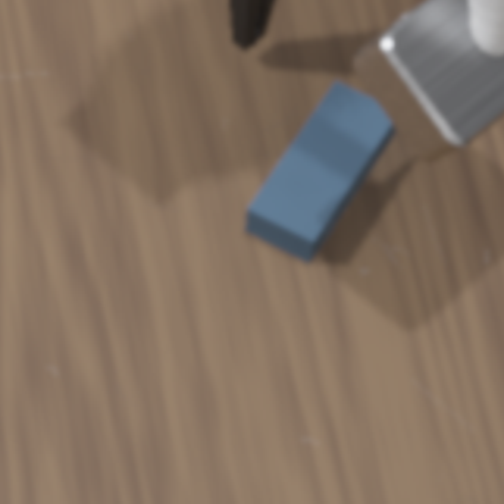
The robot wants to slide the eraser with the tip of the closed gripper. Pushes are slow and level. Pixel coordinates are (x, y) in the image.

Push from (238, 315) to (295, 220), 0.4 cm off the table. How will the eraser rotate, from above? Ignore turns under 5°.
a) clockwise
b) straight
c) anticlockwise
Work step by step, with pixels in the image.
In the image, it goes mostly up.
The center of mass is at (322, 170). Projected to the push's height, it's at (322, 175).
The push's line passes through the center of mass.
Pushing up, through the center of mass, slides it with almost no turn.
Answer: b
